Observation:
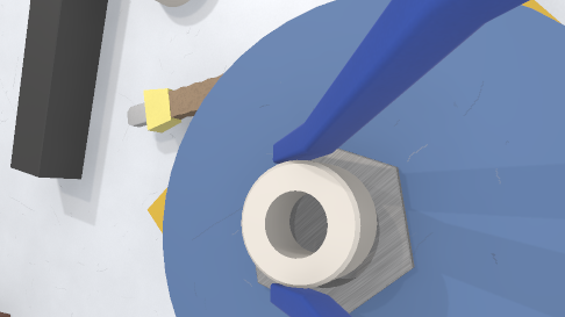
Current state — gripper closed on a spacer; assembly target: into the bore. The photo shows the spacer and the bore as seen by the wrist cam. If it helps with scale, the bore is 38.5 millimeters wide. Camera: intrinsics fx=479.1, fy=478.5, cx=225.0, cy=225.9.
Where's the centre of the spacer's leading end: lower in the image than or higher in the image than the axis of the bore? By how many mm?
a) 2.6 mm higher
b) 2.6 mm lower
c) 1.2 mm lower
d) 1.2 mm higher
a

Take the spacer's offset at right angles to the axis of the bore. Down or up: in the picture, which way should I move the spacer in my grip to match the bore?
down

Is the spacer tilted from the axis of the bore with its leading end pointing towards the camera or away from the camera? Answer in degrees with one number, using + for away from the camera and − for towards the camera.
0

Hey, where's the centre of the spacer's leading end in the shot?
(317, 222)

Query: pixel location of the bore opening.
(320, 229)

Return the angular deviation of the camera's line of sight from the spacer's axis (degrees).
22

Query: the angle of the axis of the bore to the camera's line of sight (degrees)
22

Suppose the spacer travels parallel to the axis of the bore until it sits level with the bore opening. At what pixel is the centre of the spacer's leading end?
(319, 222)

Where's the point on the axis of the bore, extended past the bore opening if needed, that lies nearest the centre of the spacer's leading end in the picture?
(318, 230)

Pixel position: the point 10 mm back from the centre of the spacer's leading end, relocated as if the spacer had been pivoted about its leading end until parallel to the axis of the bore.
(305, 223)

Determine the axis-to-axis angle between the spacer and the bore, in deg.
0
